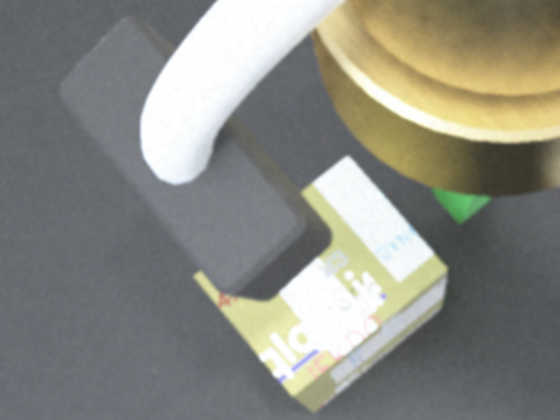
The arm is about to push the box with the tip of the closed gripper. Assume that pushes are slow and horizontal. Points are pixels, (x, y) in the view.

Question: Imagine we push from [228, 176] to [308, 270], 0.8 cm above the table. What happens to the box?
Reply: It slides along with almost no turn.
